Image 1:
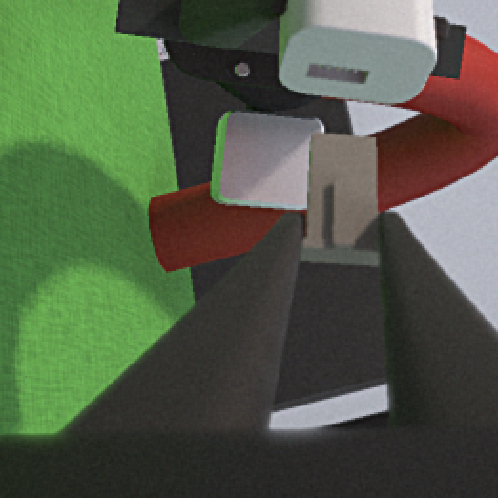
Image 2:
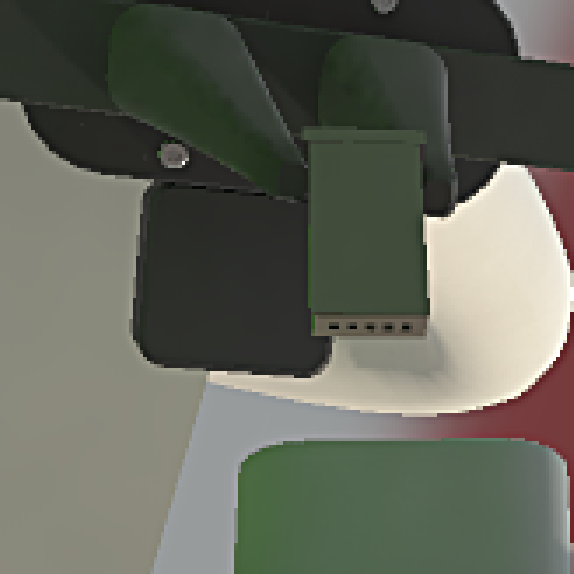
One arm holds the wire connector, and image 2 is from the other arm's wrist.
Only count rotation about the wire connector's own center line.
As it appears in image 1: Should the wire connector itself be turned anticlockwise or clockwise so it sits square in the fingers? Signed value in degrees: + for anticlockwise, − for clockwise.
8
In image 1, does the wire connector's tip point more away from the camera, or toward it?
Away
